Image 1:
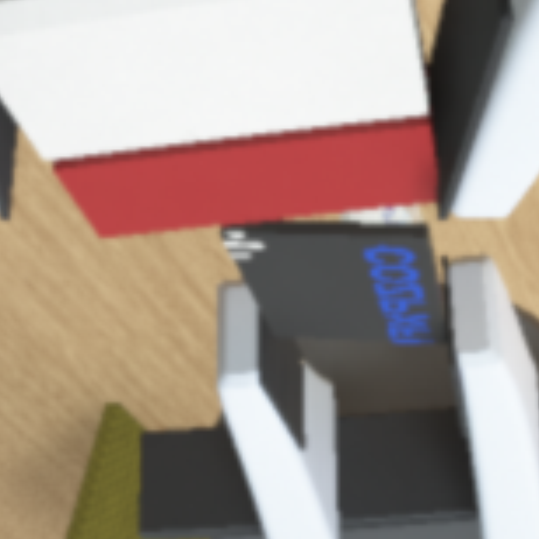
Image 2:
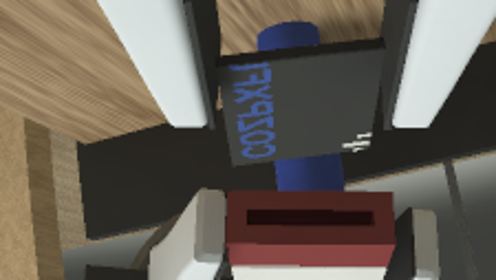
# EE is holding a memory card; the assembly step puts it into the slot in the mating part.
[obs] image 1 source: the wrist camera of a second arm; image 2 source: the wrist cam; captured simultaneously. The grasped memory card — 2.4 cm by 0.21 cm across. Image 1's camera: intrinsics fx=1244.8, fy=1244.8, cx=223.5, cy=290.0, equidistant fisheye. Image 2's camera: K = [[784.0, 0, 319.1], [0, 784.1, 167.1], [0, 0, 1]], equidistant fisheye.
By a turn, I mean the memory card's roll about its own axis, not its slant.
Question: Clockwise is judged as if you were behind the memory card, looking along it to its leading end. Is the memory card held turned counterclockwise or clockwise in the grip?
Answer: Counterclockwise
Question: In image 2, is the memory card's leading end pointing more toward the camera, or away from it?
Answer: Away
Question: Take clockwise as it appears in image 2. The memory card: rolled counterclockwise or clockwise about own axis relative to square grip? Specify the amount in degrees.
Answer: Counterclockwise, 8.3°
